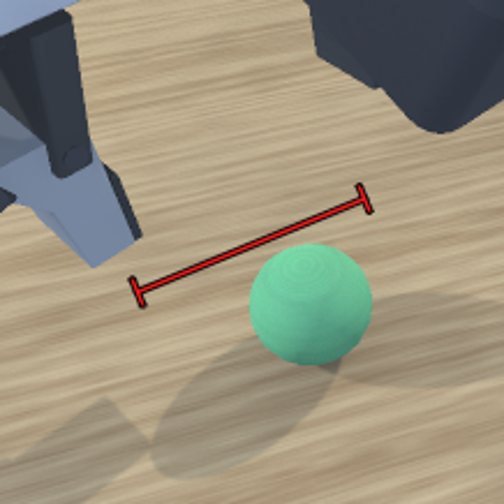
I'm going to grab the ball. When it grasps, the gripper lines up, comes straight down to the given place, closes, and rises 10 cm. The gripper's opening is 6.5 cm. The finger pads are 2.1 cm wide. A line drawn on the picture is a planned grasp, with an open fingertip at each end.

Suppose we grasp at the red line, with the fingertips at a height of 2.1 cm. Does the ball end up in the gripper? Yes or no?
No
